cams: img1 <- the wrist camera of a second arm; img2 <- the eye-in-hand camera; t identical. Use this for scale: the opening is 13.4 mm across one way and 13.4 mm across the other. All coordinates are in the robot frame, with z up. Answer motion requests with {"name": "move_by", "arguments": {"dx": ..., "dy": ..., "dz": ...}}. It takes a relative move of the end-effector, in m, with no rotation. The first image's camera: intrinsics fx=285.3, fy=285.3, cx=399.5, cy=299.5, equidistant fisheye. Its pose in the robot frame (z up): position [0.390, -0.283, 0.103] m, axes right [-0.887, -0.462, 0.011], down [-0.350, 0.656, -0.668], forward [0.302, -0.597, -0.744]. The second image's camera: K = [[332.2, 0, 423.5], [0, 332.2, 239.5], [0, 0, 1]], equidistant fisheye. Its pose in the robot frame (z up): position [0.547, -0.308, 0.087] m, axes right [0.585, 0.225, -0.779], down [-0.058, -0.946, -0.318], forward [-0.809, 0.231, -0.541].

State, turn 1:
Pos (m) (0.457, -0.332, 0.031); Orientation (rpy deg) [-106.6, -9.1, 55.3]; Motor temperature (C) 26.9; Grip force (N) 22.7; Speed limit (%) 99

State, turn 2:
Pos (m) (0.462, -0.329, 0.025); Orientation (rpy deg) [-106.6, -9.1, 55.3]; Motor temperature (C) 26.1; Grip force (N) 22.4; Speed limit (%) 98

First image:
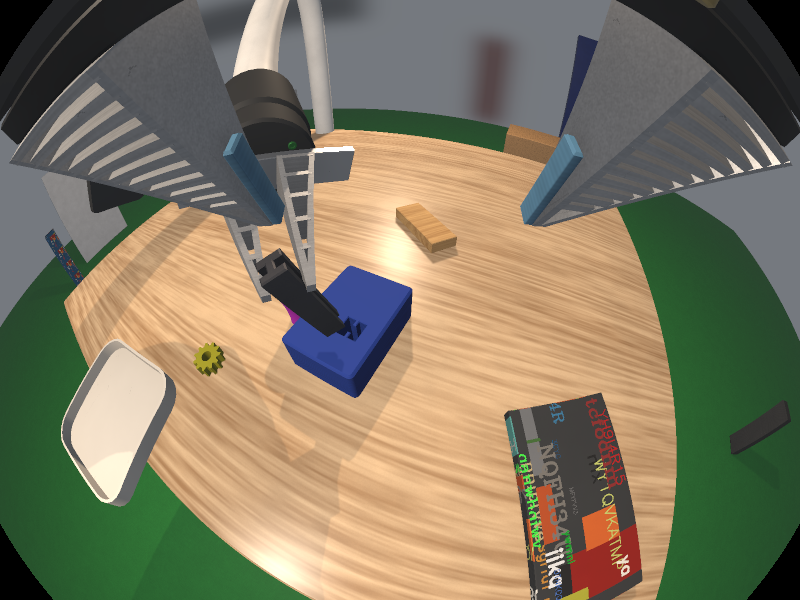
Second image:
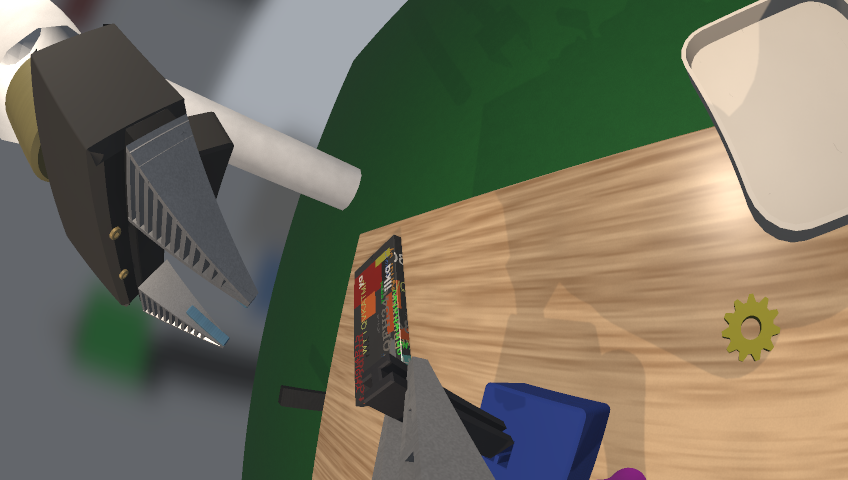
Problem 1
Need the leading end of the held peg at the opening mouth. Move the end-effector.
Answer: {"name": "move_by", "arguments": {"dx": -0.006, "dy": -0.008, "dz": -0.011}}
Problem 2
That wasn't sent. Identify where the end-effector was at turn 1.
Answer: (0.457, -0.332, 0.031)
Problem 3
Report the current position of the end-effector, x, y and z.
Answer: (0.462, -0.329, 0.025)
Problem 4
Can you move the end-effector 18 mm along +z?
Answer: {"name": "move_by", "arguments": {"dx": 0.000, "dy": 0.000, "dz": 0.018}}
